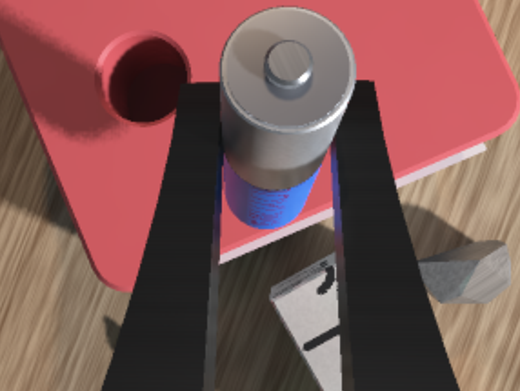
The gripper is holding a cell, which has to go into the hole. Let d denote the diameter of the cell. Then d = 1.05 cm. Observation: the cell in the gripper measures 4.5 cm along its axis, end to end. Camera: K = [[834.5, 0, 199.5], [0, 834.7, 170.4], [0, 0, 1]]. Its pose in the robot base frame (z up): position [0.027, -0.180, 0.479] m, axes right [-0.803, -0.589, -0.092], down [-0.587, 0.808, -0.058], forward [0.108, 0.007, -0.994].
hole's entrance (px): (142, 78)
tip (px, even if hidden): (265, 189)
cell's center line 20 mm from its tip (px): (273, 148)
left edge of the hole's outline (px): (98, 78)
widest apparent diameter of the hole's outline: 89 px
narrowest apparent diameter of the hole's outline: 87 px
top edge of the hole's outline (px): (142, 34)
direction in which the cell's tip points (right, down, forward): [0.04, 0.23, 0.97]
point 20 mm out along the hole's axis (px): (116, 51)

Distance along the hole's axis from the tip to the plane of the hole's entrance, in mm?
Hard to tell from nearly end-on: probably 12 to 25 mm. A side view would settle it.
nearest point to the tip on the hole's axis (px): (124, 59)
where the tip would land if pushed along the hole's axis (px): (267, 193)

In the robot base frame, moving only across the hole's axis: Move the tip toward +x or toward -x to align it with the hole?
+x

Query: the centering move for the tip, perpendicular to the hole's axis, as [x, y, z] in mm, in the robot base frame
[24.9, -2.9, 0.0]

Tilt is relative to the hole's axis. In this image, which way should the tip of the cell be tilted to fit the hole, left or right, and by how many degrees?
Right, 3 degrees

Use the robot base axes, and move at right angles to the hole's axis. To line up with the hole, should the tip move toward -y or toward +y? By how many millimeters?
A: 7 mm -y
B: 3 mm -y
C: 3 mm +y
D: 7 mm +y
B

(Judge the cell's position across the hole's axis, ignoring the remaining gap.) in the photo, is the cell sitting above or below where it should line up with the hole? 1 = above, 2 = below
2

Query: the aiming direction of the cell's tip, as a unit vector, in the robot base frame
[-0.06, 0.17, -0.98]

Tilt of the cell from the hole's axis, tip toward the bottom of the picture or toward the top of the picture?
down

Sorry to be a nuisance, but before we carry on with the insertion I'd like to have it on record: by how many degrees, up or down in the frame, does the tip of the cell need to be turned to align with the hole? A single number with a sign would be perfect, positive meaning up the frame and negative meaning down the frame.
+10°
